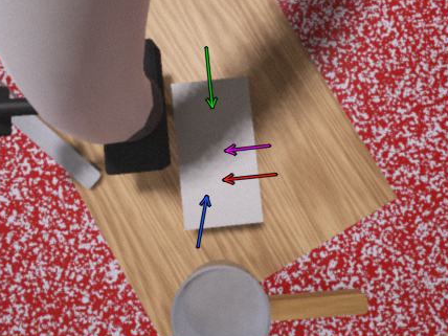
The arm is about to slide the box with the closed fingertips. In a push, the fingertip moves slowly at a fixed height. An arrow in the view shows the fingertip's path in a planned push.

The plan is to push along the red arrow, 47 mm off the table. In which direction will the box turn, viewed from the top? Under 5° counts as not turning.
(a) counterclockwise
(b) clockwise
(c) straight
b
